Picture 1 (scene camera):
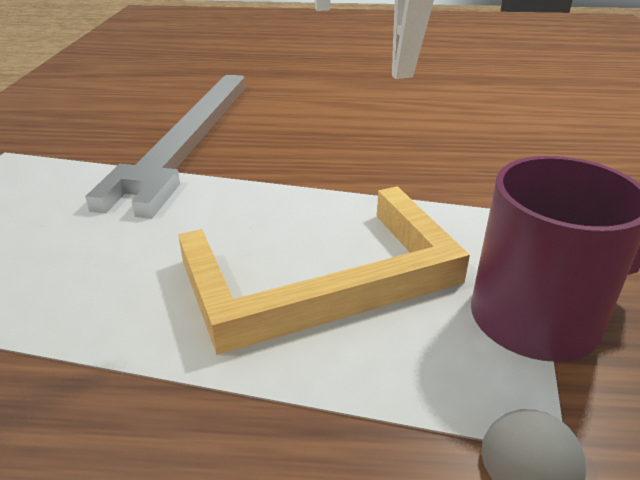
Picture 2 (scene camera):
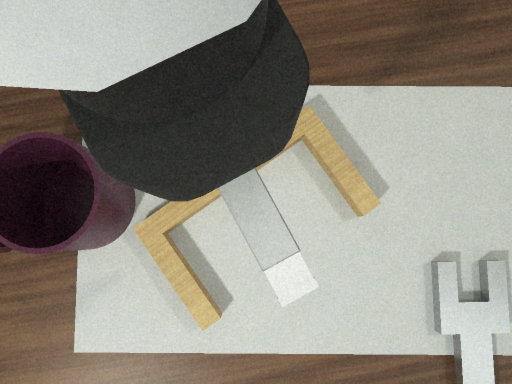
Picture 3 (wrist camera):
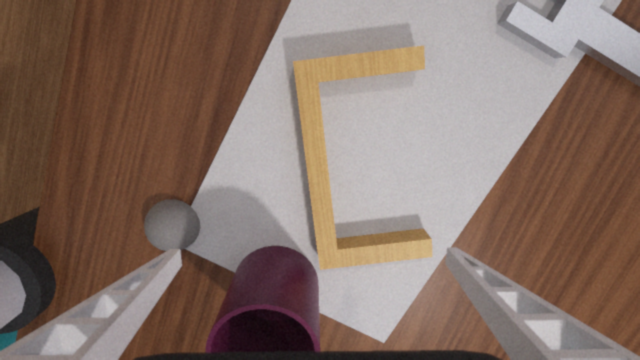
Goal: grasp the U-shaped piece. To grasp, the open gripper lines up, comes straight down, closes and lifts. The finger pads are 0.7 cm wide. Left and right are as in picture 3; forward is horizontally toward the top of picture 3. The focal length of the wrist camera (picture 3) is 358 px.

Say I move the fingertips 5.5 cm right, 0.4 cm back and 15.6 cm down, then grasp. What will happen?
A finger hits the U-shaped piece on the way in.

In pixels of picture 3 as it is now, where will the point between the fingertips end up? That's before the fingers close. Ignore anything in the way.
(381, 172)

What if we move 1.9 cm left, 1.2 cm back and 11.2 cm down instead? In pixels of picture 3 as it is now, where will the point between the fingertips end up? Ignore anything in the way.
(287, 199)
